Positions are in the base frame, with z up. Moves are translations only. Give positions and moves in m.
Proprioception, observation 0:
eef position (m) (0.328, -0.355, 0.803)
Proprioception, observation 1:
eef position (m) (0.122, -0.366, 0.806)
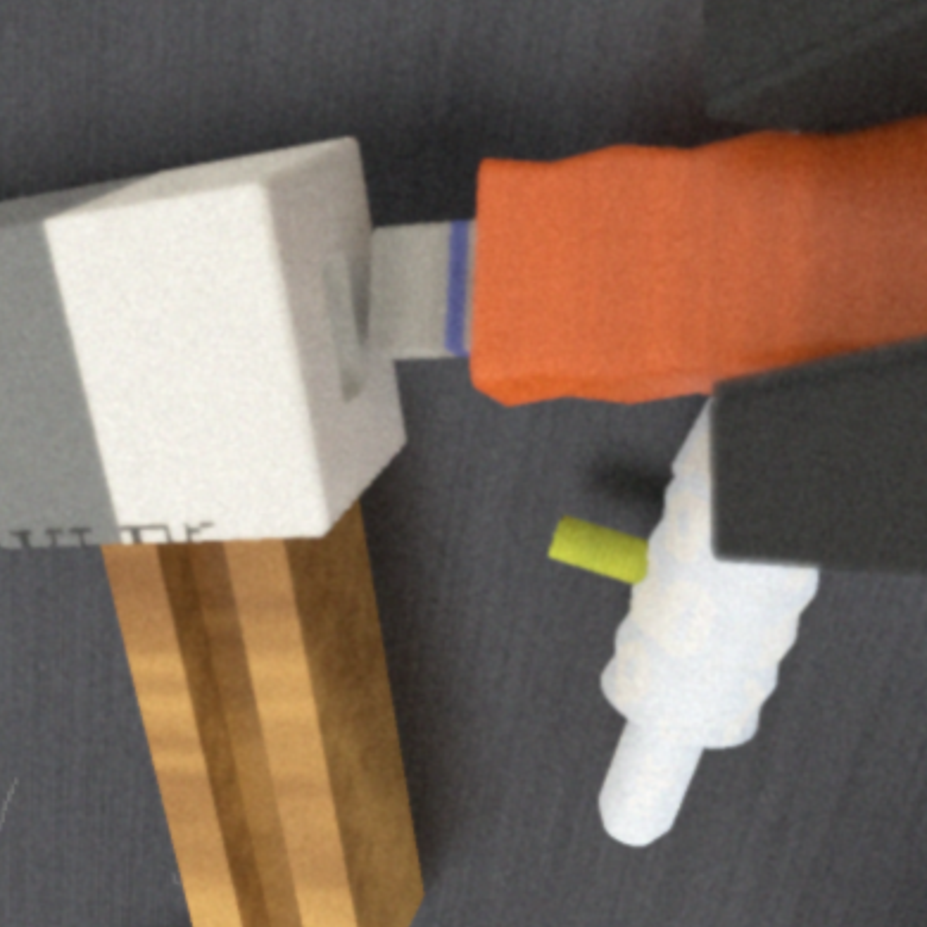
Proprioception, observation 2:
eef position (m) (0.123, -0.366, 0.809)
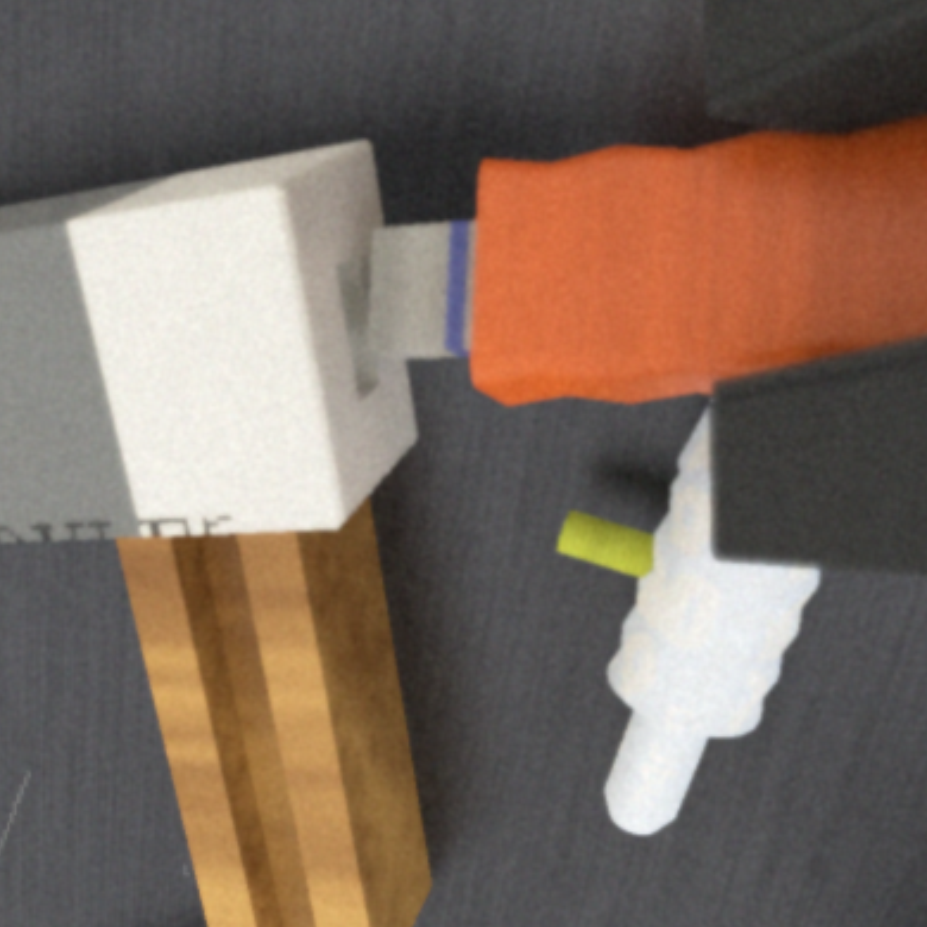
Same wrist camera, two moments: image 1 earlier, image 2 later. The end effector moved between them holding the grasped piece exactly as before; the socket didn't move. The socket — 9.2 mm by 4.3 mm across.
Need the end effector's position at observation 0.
(0.328, -0.355, 0.803)
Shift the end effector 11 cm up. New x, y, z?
(0.123, -0.366, 0.919)
